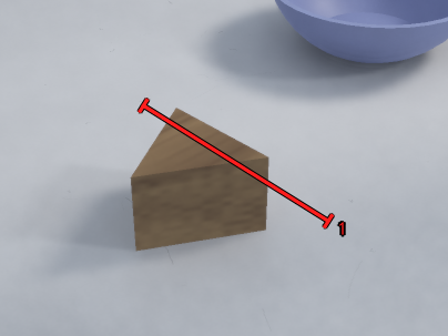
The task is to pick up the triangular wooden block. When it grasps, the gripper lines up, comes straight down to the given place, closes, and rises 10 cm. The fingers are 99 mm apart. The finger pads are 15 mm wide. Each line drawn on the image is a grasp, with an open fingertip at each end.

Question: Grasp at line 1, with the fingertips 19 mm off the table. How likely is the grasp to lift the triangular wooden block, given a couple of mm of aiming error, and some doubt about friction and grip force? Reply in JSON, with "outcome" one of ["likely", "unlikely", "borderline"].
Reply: {"outcome": "likely"}
